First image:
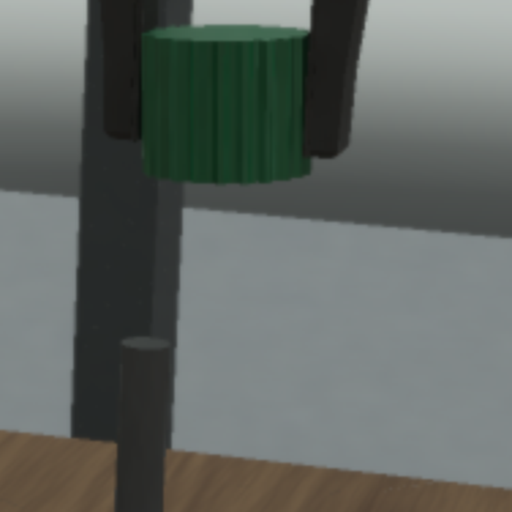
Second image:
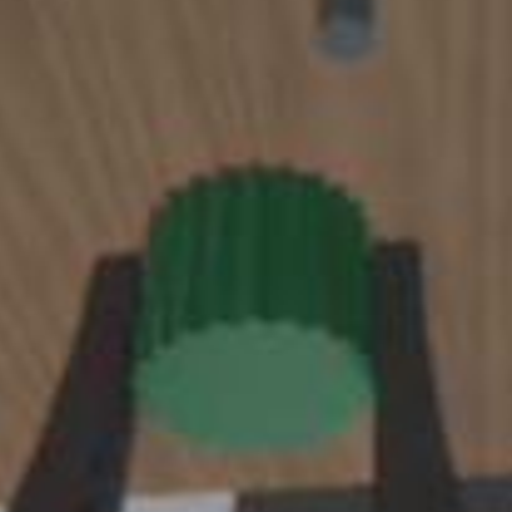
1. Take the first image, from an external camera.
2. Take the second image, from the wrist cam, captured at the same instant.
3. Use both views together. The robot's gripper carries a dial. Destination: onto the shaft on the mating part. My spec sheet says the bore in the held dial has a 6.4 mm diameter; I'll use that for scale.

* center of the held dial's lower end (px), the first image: [227, 171]
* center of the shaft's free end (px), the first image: [146, 343]
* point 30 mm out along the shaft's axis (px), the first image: [157, 101]
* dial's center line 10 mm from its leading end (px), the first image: [227, 89]
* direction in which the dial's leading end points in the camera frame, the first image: [0.01, 0.98, 0.21]
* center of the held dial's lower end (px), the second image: [259, 233]
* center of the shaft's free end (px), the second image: [344, 40]
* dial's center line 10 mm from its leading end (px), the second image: [258, 321]
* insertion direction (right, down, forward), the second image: [-0.05, -0.72, 0.70]
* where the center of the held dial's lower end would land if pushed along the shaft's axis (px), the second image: [273, 77]
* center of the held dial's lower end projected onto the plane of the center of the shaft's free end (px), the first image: [218, 341]
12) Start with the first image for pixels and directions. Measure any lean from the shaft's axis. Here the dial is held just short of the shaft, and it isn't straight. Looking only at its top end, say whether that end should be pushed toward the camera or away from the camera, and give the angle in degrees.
Toward the camera, 2°
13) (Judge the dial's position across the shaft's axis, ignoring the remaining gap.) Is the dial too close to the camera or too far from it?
Too far
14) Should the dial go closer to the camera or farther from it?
Closer
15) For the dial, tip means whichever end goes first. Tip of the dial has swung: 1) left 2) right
2
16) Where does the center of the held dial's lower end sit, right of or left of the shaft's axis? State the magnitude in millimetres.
9 mm right
